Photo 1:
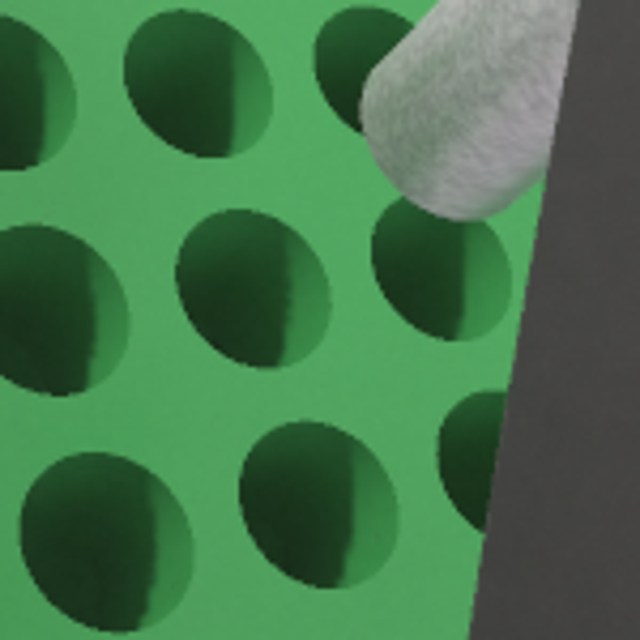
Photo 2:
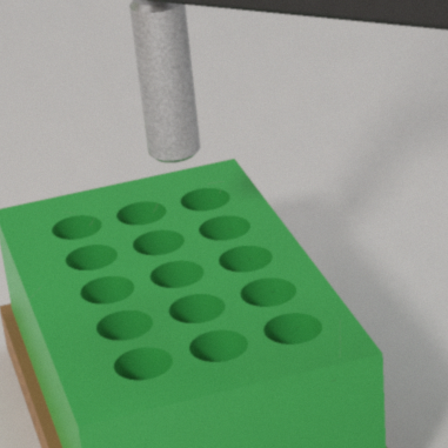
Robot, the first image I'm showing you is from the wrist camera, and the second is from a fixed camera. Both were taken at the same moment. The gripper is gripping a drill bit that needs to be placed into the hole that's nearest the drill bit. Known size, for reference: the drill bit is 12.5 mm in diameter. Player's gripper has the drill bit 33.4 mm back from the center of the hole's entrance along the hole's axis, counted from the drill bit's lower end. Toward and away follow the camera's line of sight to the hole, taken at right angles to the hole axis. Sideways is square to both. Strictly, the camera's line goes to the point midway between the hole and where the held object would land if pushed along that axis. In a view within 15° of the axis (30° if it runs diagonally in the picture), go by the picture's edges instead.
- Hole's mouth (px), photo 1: [254, 287]
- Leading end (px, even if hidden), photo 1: [438, 140]
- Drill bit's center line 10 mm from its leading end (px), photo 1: [513, 70]
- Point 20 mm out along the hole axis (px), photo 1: [363, 186]
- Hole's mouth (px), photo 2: [176, 274]
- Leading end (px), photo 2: [174, 153]
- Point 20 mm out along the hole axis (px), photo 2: [168, 202]
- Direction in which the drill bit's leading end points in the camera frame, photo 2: [0.12, 0.85, 0.52]
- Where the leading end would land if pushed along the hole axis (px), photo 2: [188, 275]
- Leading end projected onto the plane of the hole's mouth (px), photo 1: [241, 318]

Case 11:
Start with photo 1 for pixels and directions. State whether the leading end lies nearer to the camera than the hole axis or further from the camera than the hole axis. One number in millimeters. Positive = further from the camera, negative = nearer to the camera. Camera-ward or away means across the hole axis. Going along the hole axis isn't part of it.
-2.9

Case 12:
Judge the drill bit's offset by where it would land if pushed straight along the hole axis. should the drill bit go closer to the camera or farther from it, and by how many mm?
farther from the camera, 2.9 mm

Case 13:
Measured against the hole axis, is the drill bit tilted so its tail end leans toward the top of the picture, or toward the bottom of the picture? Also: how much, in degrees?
0°

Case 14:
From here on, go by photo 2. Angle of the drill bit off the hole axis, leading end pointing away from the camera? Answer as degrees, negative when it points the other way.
0

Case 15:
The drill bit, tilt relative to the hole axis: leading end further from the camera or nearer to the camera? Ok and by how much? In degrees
0°

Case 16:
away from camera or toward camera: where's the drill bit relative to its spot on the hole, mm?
toward camera, 1.3 mm
